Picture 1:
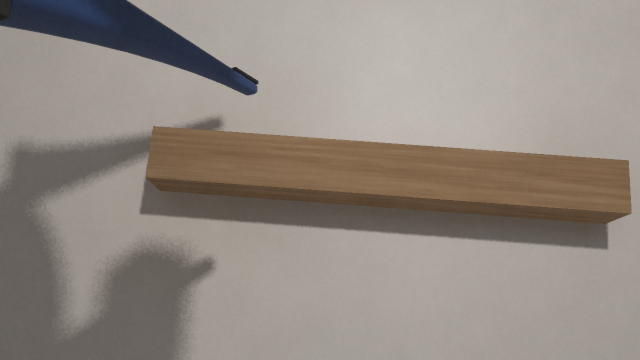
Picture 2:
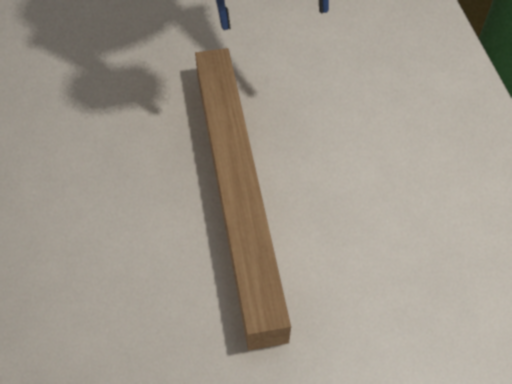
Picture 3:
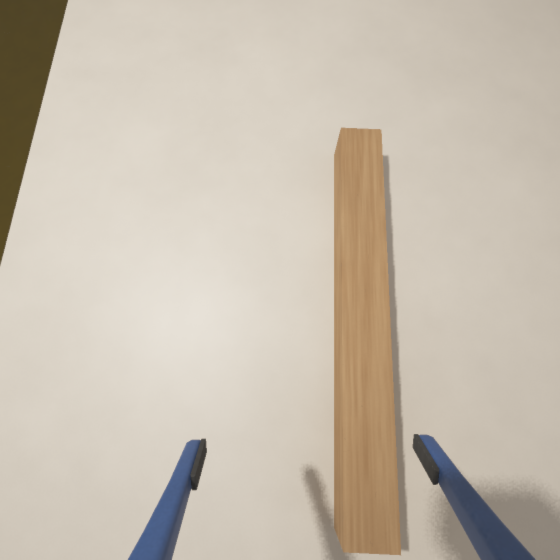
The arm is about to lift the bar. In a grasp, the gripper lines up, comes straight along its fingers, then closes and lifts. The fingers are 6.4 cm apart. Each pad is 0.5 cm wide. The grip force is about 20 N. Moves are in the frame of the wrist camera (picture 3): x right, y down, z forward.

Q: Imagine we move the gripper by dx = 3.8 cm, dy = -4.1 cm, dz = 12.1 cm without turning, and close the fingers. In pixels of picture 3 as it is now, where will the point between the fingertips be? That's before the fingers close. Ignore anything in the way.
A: [350, 294]

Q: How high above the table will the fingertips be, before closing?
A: 0.7 cm

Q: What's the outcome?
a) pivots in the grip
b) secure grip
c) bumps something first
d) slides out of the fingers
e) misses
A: b
